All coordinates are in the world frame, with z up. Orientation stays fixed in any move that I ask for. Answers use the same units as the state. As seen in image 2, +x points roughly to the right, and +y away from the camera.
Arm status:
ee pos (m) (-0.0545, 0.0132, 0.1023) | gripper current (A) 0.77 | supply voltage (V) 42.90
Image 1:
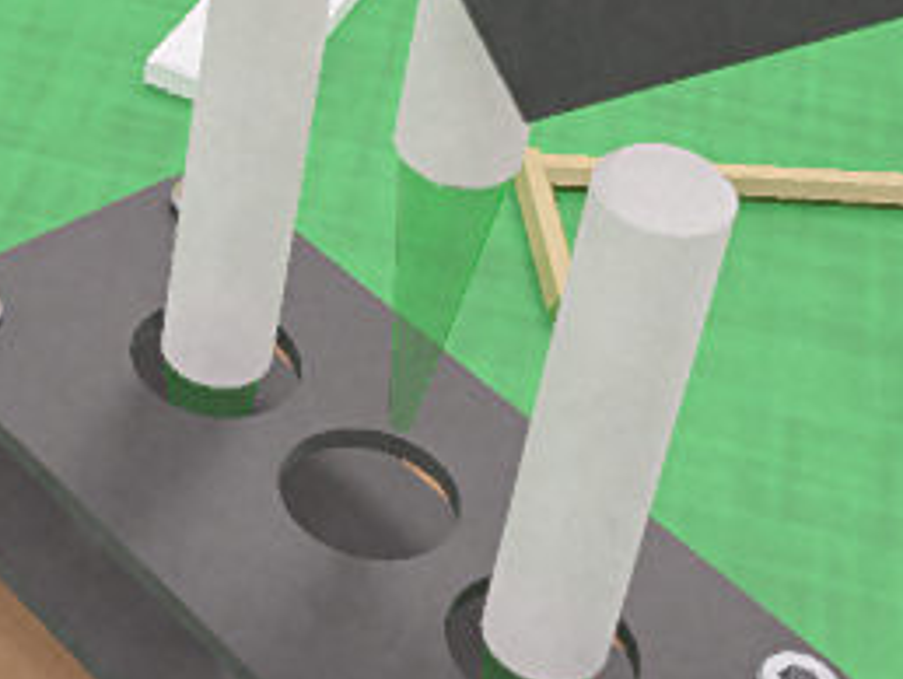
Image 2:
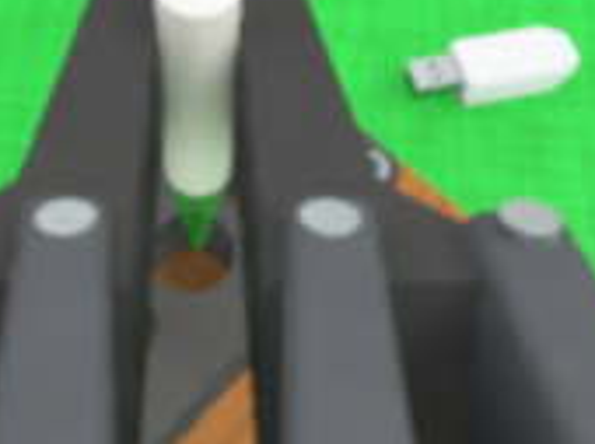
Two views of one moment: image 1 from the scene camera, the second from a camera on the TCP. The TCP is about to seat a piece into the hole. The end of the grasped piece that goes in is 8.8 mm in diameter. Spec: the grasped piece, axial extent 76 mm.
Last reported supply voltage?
42.90 V
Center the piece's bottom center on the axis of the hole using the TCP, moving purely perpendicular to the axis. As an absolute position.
(-0.0553, 0.0148, 0.1023)
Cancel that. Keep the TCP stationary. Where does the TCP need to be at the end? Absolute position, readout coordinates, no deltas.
(-0.0545, 0.0132, 0.1023)
